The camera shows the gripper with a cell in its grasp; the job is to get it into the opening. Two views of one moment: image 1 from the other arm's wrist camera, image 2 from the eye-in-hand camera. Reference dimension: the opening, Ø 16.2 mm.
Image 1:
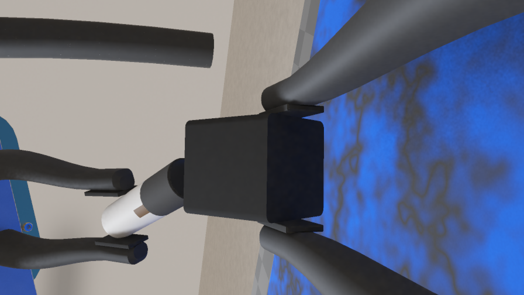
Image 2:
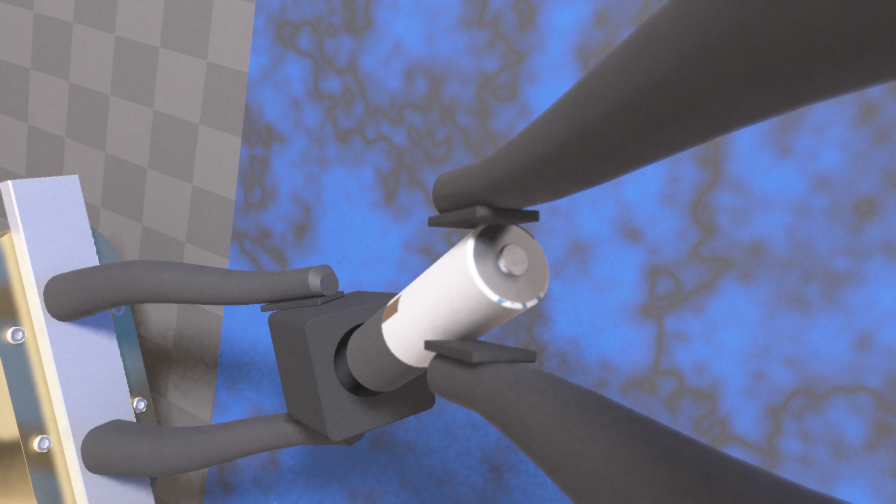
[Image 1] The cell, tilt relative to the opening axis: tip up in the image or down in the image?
up
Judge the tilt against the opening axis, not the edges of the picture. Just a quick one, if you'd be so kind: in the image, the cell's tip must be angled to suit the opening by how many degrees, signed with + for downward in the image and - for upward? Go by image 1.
+21°
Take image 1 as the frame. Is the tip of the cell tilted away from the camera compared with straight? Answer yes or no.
no
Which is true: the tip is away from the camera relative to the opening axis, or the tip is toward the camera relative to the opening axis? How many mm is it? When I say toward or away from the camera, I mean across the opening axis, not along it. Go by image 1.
toward, 1.6 mm
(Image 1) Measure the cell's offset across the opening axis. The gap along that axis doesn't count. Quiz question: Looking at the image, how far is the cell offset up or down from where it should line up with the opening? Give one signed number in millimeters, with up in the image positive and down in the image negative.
-2.1 mm
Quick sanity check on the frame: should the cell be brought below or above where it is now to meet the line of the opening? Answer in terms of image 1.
Above
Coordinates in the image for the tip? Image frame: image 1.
(187, 178)
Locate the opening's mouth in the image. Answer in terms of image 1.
(214, 172)
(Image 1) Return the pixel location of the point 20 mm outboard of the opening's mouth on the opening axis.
(172, 171)
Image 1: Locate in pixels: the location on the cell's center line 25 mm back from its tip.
(149, 201)
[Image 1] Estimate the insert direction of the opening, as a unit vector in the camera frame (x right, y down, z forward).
[0.77, -0.02, -0.63]
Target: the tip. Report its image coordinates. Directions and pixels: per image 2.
(379, 357)
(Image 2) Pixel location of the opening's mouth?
(369, 359)
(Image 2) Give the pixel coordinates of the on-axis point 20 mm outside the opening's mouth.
(409, 370)
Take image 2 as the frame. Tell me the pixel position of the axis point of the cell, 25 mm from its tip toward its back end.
(434, 316)
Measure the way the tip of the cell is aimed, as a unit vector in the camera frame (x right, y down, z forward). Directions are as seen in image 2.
[-0.46, 0.40, 0.79]
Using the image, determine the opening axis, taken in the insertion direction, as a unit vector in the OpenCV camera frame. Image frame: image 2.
[-0.48, 0.03, 0.88]
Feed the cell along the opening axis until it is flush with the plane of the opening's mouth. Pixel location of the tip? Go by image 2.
(360, 352)
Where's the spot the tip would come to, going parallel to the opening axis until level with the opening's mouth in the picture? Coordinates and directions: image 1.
(210, 179)
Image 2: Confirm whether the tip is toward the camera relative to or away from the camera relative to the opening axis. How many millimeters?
toward, 2.5 mm
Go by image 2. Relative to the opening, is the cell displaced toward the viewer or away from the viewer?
Toward the viewer
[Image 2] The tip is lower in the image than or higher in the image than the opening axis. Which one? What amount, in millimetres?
higher, 1.0 mm
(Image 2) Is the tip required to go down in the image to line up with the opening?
yes
